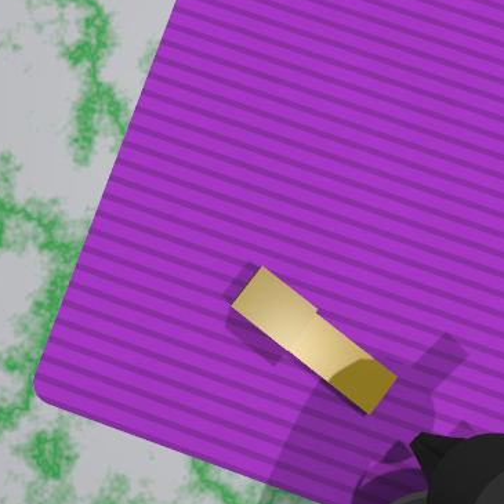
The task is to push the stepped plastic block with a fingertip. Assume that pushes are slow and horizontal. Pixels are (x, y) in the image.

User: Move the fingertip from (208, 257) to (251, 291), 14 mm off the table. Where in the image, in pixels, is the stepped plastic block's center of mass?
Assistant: (292, 323)

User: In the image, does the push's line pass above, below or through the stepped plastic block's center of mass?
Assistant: Through it

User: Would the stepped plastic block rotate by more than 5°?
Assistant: No
